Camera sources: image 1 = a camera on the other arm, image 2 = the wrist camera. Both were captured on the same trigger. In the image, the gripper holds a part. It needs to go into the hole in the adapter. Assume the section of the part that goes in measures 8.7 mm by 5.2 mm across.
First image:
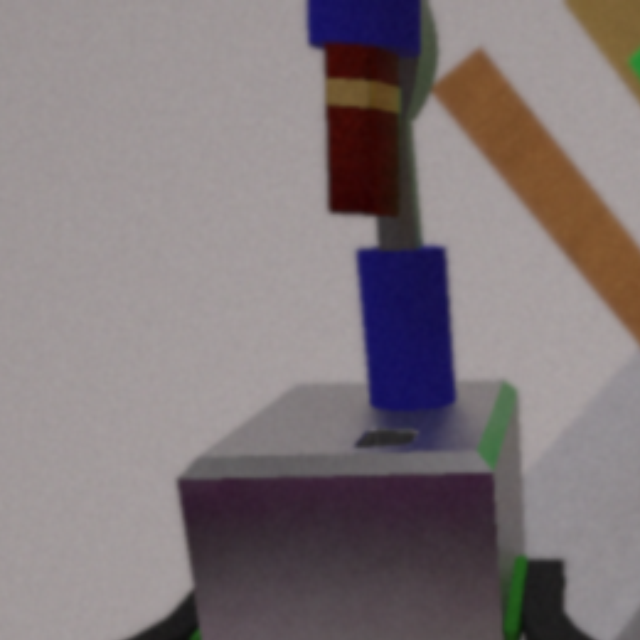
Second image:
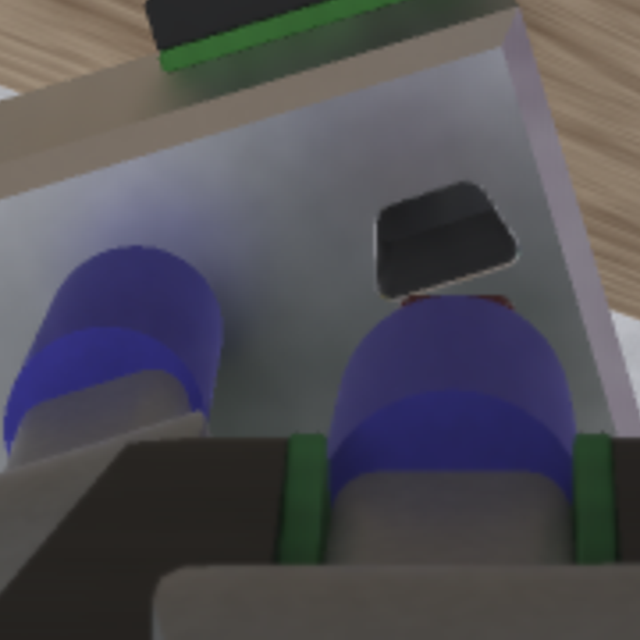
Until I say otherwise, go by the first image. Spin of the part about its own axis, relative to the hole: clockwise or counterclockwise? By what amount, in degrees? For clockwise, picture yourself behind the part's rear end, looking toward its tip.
clockwise, 17°
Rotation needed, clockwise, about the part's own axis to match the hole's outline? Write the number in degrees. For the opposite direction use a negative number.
-17
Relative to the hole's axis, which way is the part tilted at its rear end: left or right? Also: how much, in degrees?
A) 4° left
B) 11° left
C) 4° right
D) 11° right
C
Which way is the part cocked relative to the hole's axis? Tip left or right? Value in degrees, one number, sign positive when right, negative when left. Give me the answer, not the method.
-4
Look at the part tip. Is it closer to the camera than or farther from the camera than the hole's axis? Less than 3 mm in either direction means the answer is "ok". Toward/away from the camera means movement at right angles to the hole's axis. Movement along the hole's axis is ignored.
ok
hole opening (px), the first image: [387, 437]
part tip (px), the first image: [367, 215]
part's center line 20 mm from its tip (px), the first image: [364, 10]
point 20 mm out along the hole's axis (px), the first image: [371, 257]
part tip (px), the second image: [455, 340]
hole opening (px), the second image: [439, 238]
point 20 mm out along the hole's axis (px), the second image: [453, 318]
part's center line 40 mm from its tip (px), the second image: [450, 561]
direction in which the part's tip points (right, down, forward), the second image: [-0.01, 0.03, 1.00]
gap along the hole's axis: 0.024 m
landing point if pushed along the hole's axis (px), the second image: [438, 239]
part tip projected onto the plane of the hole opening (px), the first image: [387, 437]
